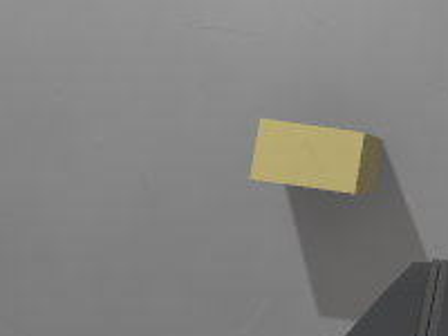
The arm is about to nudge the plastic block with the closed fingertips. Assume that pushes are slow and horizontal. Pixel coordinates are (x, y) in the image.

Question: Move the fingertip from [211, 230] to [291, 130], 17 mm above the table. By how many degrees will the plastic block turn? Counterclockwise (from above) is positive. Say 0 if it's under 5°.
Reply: -34
